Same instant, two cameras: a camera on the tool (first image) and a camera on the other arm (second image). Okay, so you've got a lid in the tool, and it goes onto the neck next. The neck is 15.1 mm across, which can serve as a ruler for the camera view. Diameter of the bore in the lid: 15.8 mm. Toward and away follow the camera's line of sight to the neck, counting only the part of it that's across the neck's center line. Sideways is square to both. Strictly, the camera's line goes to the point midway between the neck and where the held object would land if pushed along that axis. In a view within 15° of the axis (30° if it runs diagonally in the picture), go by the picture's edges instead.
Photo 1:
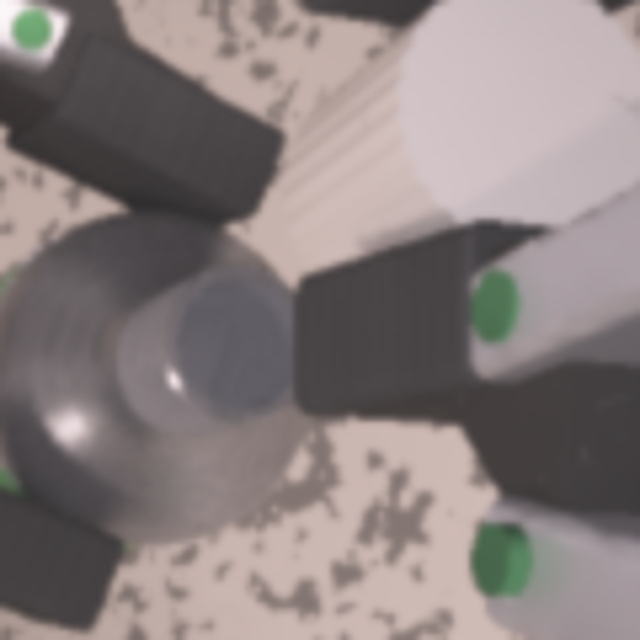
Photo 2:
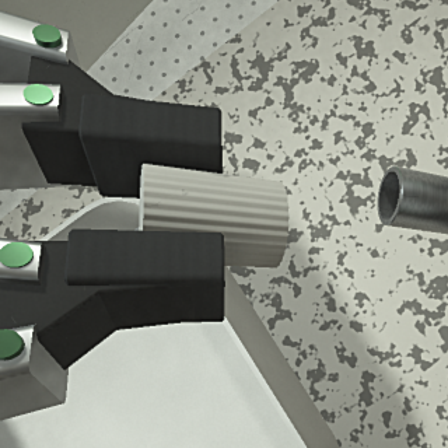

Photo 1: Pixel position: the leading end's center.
(394, 197)

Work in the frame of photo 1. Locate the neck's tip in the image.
(240, 343)

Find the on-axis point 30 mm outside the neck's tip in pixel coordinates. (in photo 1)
(343, 304)

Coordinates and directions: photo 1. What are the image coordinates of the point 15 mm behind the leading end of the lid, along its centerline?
(463, 153)

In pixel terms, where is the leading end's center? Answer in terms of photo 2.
(277, 225)

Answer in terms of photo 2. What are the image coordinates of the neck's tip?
(388, 195)

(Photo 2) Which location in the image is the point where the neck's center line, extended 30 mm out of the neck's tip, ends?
(266, 174)

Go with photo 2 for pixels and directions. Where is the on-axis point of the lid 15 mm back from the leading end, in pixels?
(205, 218)

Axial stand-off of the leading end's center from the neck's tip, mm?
26.8 mm

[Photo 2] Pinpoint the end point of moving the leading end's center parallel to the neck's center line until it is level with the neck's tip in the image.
(384, 238)

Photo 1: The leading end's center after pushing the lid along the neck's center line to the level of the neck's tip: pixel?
(297, 245)

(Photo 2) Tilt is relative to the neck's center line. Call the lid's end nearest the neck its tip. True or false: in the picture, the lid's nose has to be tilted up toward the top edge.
False

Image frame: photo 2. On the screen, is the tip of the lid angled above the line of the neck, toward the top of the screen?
Yes

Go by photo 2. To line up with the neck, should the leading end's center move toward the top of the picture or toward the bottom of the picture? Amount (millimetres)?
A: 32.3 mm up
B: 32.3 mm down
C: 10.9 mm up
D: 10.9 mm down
C
